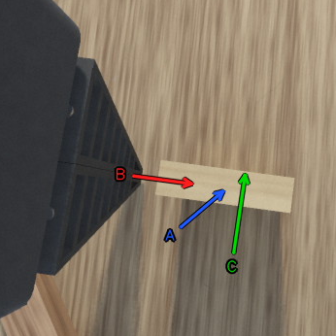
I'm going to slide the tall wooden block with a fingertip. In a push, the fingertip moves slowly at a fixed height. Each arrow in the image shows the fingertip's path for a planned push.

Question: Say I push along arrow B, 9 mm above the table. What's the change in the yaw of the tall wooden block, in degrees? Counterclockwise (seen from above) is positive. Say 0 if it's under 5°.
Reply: 0
